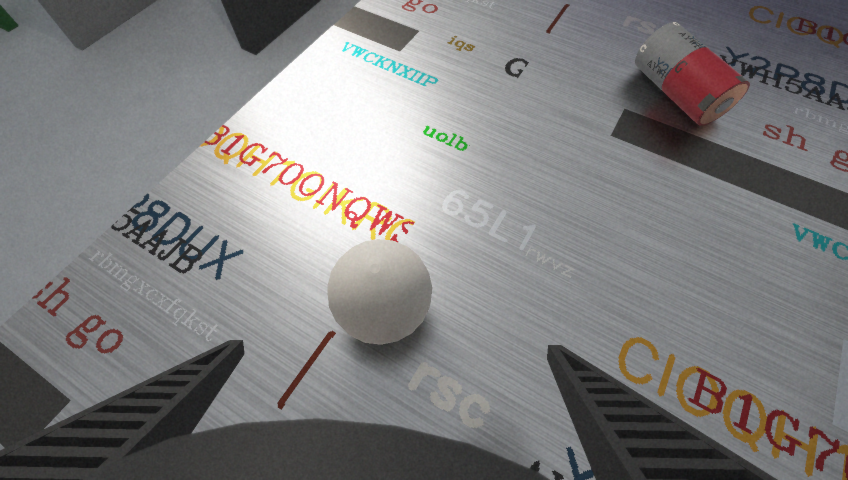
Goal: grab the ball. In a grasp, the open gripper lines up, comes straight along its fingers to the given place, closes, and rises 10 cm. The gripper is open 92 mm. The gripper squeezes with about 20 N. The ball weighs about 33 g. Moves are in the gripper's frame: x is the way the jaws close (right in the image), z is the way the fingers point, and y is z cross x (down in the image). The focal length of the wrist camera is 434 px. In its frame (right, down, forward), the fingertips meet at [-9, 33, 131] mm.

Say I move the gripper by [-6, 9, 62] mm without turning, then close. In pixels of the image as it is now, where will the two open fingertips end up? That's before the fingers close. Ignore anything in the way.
[289, 294] and [495, 297]

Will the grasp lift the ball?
Yes.

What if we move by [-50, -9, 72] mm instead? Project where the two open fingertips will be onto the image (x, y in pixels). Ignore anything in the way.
[198, 247] and [398, 250]

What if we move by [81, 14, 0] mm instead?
[508, 391] and [807, 397]

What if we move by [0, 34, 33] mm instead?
[287, 380] and [518, 384]

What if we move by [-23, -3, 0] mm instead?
[166, 337] and [470, 342]
